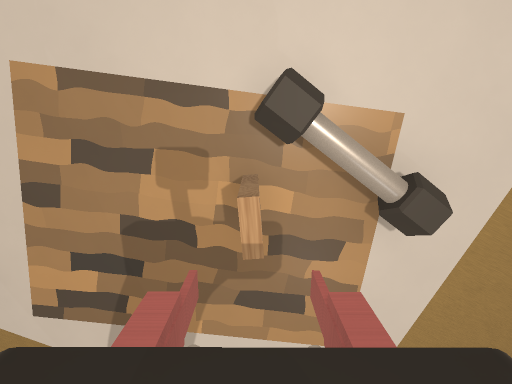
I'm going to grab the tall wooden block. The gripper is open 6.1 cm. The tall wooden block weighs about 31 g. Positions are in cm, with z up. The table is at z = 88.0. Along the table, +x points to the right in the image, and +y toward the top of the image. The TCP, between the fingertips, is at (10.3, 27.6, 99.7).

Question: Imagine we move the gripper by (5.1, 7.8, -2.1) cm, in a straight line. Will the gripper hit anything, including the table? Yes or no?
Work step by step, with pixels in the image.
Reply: Path of the gripper's tip: (254, 282) to (346, 135)
Height above the table: 11.7 cm to 9.6 cm
Nothing is in the way.
Answer: No

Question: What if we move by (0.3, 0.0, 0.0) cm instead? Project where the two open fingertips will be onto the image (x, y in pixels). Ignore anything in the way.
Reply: (203, 283) and (315, 283)

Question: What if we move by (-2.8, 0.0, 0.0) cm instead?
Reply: (146, 282) and (258, 282)
